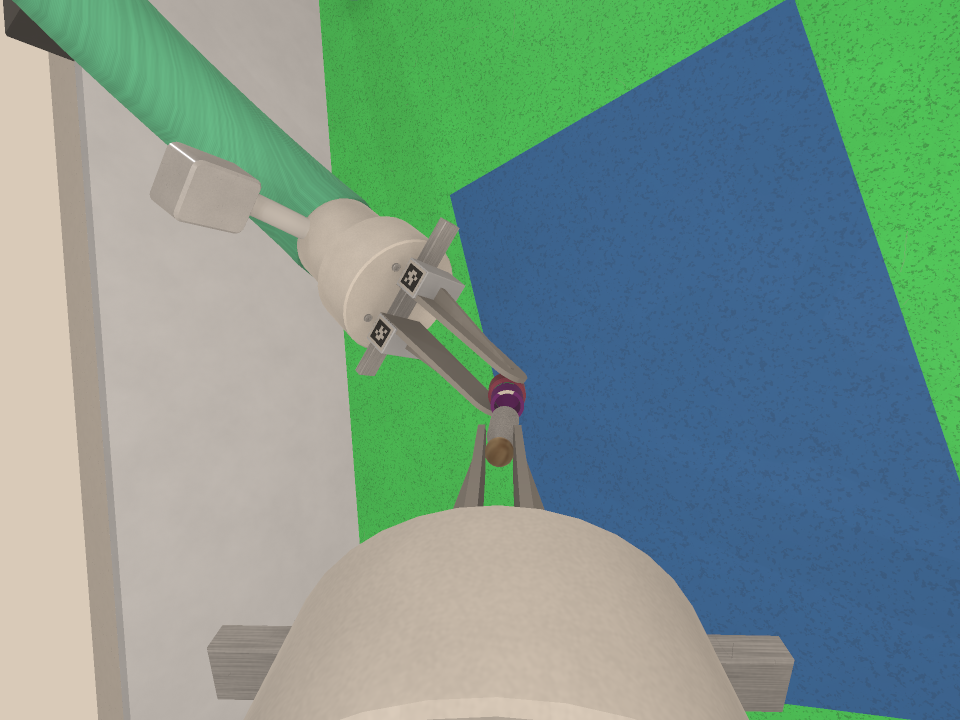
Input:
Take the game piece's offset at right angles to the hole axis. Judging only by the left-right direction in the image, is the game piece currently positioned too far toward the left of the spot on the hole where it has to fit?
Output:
Yes
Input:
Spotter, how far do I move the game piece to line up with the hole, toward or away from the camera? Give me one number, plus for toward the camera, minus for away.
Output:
-1.0 mm
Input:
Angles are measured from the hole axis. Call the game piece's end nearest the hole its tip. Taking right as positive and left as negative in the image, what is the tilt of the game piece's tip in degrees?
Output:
4°
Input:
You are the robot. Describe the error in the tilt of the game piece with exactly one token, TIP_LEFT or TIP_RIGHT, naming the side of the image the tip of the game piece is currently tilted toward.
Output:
TIP_RIGHT
